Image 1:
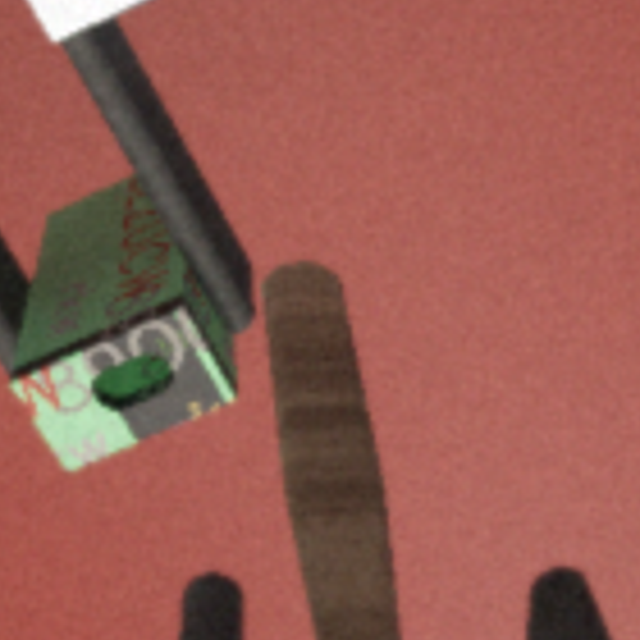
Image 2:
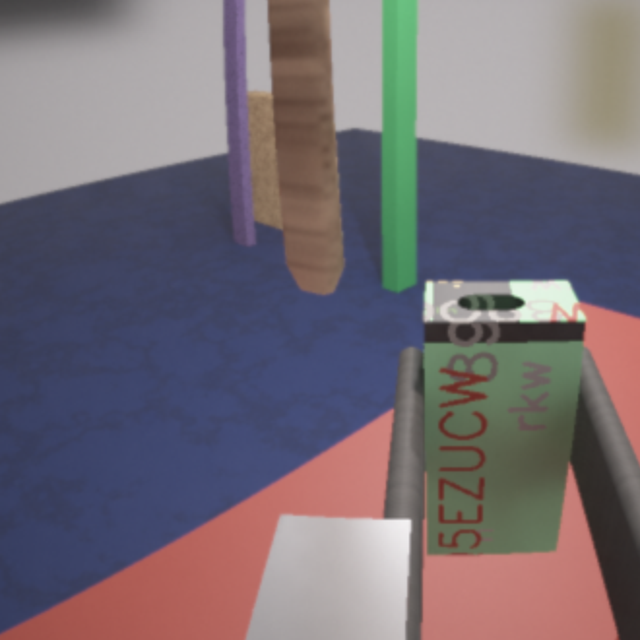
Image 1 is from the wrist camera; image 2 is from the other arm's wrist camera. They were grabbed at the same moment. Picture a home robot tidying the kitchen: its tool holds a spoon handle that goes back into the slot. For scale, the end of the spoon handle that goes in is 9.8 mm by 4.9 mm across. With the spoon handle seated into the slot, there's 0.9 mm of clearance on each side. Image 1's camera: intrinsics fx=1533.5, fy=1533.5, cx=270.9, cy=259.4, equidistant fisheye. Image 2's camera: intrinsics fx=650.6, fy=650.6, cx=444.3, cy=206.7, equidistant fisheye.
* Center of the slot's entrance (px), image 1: [132, 382]
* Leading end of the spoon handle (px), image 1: [299, 272]
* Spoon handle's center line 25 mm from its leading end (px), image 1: [315, 375]
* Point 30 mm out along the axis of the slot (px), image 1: [121, 517]
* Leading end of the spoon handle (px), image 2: [317, 288]
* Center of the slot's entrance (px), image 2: [491, 302]
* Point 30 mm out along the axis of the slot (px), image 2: [496, 123]
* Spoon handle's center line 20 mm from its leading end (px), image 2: [306, 161]
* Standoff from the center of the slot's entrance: 5.7 mm
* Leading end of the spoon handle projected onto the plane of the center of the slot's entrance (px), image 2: [319, 321]
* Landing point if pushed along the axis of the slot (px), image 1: [296, 251]
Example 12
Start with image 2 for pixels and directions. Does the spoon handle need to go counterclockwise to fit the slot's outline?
Yes
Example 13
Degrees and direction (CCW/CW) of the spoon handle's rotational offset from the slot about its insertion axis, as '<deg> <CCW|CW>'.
26 CW
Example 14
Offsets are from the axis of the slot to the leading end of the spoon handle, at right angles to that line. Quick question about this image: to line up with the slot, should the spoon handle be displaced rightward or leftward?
It should be displaced rightward.
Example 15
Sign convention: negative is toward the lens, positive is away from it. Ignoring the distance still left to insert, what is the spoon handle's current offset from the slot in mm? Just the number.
-6.2
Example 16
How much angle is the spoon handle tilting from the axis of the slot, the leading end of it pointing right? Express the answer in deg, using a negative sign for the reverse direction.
1
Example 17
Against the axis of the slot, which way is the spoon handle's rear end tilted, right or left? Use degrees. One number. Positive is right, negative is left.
-1
